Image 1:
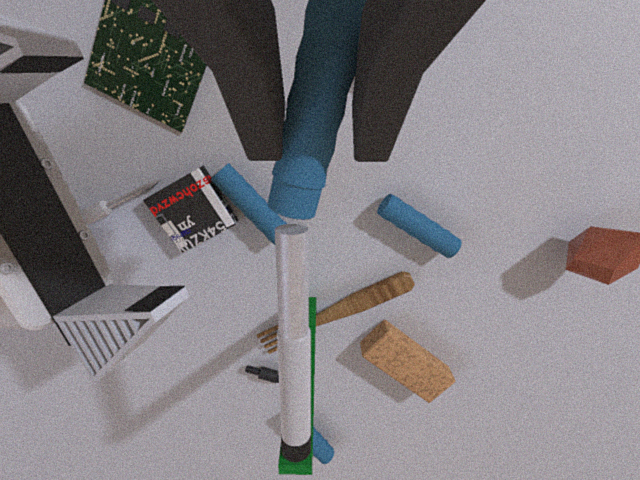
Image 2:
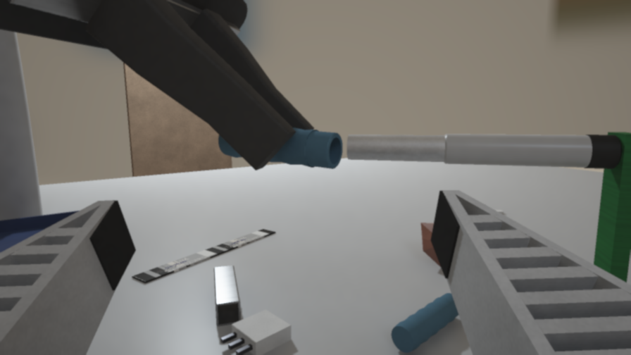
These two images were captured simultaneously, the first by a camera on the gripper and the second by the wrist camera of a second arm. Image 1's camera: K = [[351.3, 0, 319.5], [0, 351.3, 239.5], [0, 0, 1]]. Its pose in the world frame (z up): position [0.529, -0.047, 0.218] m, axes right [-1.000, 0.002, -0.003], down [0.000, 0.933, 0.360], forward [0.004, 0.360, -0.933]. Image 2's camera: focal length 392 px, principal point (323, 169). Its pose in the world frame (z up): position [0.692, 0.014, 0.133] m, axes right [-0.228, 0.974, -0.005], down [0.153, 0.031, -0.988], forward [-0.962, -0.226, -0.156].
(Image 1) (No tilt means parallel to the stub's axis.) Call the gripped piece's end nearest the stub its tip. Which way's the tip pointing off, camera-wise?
Away from the camera.

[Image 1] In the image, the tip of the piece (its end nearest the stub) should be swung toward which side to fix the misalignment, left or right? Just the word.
right

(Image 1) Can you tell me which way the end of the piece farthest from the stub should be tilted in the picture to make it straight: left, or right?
Left

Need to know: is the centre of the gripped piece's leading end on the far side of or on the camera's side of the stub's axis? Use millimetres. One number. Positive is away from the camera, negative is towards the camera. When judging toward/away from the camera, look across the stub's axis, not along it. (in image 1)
2

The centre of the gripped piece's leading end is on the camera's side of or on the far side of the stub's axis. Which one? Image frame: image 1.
far side
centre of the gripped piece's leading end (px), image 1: (291, 209)
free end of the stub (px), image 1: (291, 229)
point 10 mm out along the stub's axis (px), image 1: (290, 196)
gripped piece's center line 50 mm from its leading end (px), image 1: (336, 21)
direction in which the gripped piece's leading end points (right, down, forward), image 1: [-0.25, 0.88, 0.39]
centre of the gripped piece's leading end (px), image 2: (335, 150)
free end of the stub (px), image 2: (348, 147)
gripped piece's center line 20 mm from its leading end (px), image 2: (293, 146)
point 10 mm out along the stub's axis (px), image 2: (324, 146)
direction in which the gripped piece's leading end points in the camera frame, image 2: [0.88, 0.12, -0.45]
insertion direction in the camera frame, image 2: [0.97, 0.03, -0.24]
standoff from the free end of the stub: 6 mm
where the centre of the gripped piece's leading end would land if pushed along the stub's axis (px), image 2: (348, 151)
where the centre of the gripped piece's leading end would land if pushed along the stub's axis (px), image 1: (291, 227)
